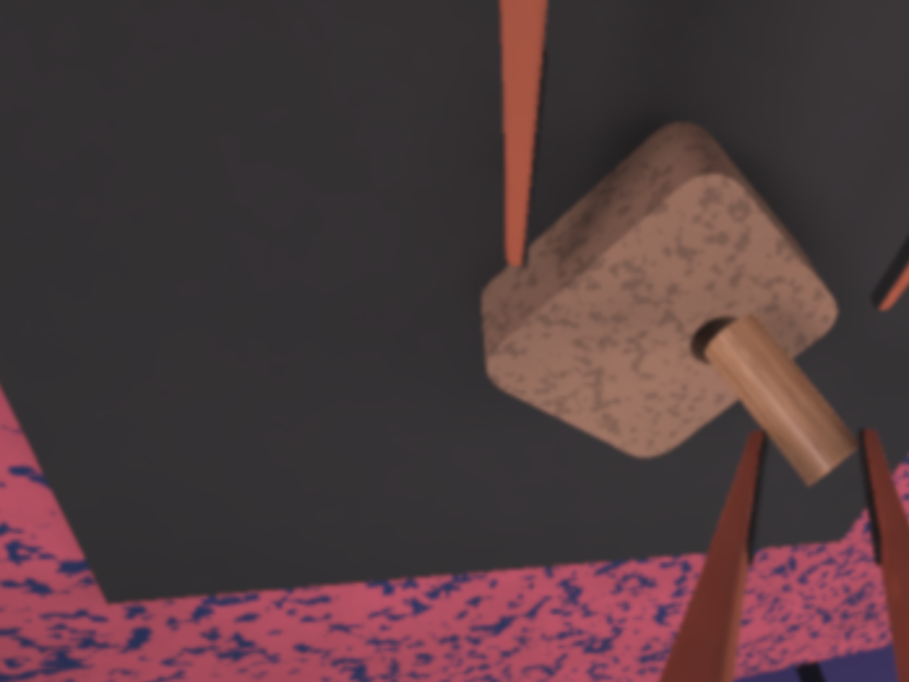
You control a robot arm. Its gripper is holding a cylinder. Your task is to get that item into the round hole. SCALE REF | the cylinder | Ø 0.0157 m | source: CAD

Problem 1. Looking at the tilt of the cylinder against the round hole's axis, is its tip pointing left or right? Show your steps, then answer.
Tip at (731, 336)
30 mm back along its center line: (807, 432)
If it were straight, that would be at (771, 425)
The difference has a component of 32.4 px right
At about 4.43 px/mm, that's 32.4 / 4.43 = 7.3 mm
Its back end leans asin(7.3 / 30) = 14° that way, so its tip points left
Answer: Left
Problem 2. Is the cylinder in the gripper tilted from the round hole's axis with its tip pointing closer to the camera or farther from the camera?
Closer
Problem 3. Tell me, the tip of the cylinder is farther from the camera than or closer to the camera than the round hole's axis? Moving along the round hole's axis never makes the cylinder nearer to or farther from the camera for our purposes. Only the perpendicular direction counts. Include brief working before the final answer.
Tip at (731, 336), round hole at (721, 343)
Gap along the axis ≈ 12.6 mm
Pushed straight in, it lands at (717, 304)
Its miss has a component of 36.9 px closer to the camera
Scale that way ≈ 2.89 px/mm
Offset = 36.9 / 2.89 = 12.8 mm
Answer: Closer
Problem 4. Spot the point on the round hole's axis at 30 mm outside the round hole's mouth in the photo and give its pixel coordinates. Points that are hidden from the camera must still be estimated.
(756, 422)
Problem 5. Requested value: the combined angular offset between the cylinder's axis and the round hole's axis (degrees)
32
